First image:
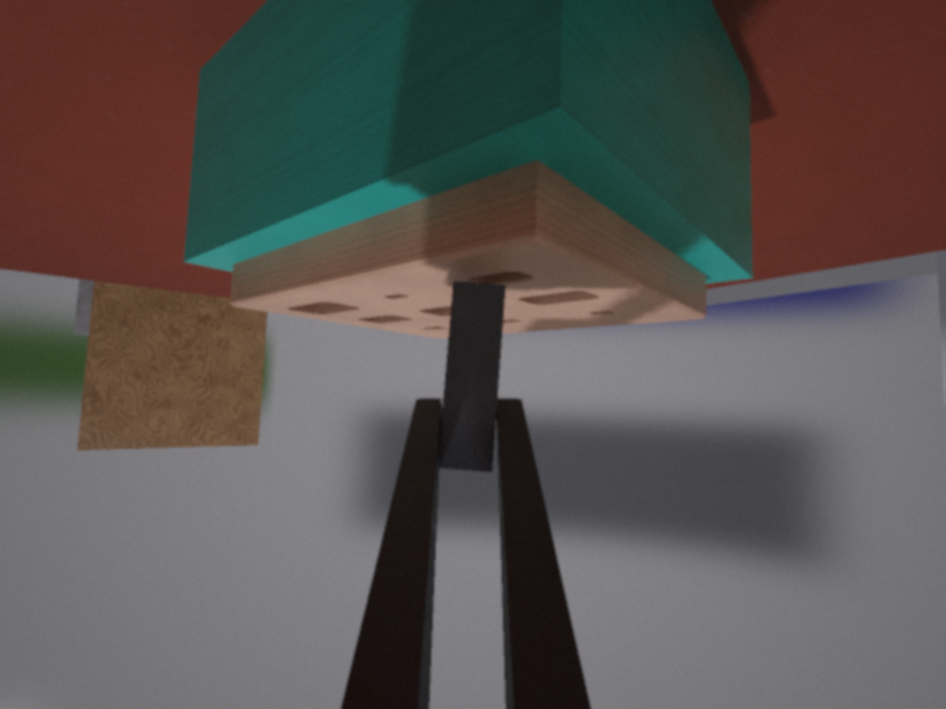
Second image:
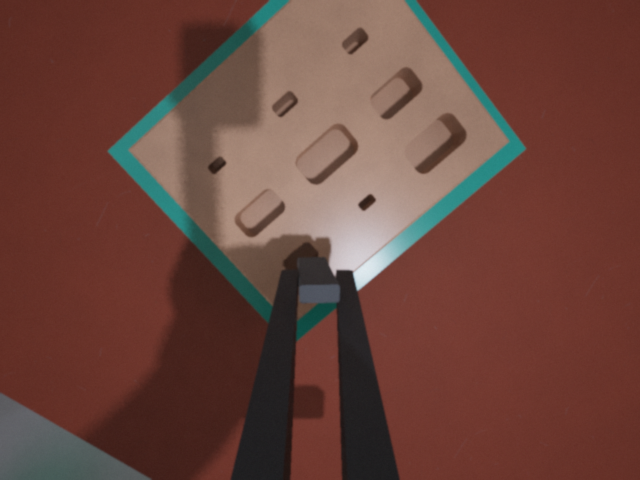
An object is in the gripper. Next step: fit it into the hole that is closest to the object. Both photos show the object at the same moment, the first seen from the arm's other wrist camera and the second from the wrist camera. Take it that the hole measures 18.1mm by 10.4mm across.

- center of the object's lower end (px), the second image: [312, 263]

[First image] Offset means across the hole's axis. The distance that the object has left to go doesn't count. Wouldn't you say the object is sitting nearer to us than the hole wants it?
Yes
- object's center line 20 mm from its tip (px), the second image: [314, 273]
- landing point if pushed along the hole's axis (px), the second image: [312, 262]

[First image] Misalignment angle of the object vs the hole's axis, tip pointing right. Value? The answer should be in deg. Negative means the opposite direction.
+3
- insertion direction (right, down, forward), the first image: [0.03, -1.00, 0.09]

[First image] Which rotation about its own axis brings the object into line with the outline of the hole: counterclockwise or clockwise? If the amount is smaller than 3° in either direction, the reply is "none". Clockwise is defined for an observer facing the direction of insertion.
counterclockwise

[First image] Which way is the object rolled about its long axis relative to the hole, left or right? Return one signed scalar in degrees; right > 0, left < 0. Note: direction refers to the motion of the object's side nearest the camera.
+41
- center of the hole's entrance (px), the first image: [499, 279]
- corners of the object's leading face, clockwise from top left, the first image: [452, 280], [506, 284], [504, 290], [453, 286]
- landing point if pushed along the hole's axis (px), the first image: [479, 277]
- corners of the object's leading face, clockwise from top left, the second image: [297, 257], [326, 257], [326, 269], [297, 270]

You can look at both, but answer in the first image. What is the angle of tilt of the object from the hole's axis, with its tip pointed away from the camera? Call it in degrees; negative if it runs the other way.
+1

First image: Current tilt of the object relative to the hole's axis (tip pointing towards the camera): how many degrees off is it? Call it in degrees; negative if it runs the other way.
-1
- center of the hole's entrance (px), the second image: [300, 259]
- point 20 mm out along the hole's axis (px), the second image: [299, 267]
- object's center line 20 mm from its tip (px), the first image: [473, 358]
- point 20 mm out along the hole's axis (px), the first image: [497, 351]
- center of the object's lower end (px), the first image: [479, 285]

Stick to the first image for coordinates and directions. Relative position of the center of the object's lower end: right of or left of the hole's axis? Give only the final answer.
left

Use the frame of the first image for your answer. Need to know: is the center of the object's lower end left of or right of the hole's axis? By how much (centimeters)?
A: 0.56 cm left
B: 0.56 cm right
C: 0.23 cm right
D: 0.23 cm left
A
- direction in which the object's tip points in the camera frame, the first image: [0.08, -0.99, 0.10]

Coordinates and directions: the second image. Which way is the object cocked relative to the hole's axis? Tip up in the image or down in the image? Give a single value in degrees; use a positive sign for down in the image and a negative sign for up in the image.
-1

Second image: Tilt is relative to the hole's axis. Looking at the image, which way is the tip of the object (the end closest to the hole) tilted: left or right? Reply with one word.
left

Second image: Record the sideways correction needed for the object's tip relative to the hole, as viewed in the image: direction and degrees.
Right, 3°

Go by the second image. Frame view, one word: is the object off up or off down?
down

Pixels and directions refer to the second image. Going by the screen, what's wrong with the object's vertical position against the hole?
It's low
